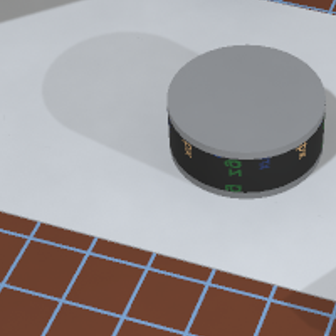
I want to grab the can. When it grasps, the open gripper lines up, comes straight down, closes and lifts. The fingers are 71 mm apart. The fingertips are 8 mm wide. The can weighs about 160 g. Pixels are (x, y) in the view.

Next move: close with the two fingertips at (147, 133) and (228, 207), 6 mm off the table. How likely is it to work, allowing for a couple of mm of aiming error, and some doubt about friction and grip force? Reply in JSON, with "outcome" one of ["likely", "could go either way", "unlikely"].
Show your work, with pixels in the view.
Way in: clear.
The fingers overlap it by 29 mm from their tips.
They meet a corner or a slope.
That's too steep for friction to hold.
Answer: {"outcome": "unlikely"}
